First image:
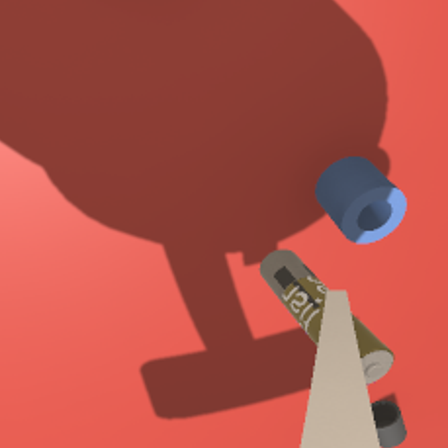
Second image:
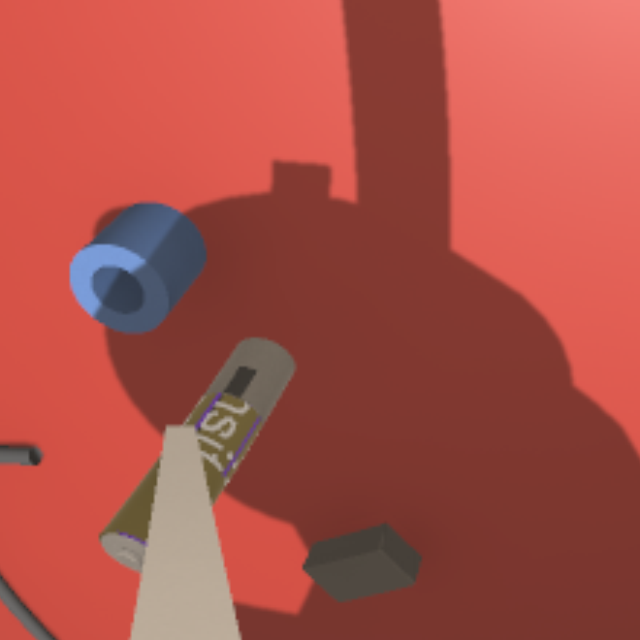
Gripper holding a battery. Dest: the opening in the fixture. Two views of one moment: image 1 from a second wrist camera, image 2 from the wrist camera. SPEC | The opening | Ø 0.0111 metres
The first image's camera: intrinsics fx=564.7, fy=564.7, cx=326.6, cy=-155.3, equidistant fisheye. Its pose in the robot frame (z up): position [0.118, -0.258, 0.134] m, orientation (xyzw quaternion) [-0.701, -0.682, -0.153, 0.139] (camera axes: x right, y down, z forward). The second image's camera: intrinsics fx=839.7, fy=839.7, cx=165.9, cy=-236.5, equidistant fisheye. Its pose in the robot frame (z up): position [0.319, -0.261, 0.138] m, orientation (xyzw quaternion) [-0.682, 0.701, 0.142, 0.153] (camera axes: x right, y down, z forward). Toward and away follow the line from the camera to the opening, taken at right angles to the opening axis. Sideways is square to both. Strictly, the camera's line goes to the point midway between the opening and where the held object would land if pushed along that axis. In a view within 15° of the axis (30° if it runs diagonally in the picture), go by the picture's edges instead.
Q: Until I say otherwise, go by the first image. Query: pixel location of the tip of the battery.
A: (278, 265)
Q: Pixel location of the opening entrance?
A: (374, 216)
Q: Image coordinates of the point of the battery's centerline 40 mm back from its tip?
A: (361, 357)
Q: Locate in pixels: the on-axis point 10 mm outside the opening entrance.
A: (392, 235)
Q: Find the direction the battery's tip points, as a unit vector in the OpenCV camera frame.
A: [-0.47, 0.11, 0.88]
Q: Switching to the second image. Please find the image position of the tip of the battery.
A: (266, 358)
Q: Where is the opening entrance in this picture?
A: (117, 290)
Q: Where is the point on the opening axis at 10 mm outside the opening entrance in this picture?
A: (91, 317)
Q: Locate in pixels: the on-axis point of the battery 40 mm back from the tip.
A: (147, 535)
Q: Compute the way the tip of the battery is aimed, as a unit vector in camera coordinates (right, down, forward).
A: [0.47, -0.12, 0.87]
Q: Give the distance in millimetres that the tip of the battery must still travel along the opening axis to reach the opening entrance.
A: 9.3 mm
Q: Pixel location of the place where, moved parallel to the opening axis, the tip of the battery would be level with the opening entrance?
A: (282, 327)
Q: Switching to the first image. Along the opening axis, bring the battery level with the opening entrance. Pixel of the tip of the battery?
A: (266, 243)
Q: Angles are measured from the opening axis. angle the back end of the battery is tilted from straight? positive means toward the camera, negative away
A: +5°
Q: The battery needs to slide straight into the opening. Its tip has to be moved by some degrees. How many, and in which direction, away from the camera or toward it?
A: 5 degrees, toward the camera.
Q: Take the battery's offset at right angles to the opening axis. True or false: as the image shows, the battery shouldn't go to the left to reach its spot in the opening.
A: True
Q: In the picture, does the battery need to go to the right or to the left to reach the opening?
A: It needs to go to the right.
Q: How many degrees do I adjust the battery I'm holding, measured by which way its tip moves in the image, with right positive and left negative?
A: 7°
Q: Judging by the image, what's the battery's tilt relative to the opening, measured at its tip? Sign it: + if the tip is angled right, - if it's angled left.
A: -7°
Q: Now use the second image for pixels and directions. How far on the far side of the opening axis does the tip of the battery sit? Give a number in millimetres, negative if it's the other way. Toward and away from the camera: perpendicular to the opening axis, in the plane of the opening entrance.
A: -14.2
